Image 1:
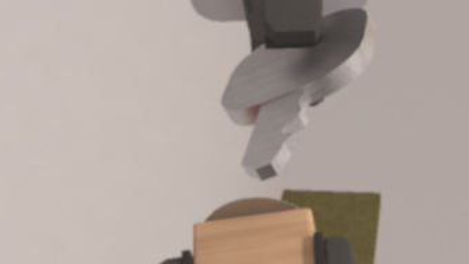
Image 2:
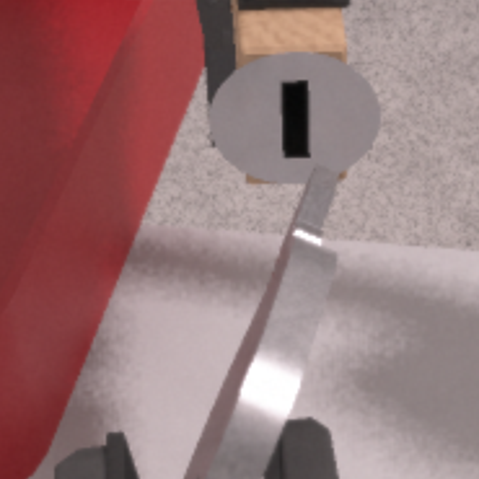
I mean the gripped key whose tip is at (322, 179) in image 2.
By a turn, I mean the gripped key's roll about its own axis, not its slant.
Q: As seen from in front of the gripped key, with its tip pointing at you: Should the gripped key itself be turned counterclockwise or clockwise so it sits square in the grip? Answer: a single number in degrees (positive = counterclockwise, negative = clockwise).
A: -29
